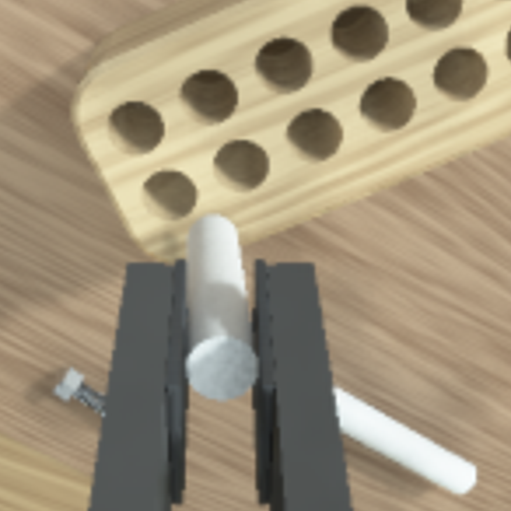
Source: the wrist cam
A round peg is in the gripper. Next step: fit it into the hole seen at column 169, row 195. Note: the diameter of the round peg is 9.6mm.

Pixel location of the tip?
[212, 238]

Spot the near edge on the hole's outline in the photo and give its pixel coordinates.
[170, 169]

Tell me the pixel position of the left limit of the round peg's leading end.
[187, 237]

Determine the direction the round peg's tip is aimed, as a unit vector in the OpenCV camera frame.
[-0.03, -0.14, 0.99]

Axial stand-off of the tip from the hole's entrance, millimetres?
8.1 mm

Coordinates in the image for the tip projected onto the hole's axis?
[167, 213]

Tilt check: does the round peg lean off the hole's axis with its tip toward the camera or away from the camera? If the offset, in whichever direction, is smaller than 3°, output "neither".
away

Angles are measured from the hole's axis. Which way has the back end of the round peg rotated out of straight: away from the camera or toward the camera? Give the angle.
Toward the camera, 10°

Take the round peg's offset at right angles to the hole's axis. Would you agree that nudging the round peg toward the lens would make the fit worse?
No
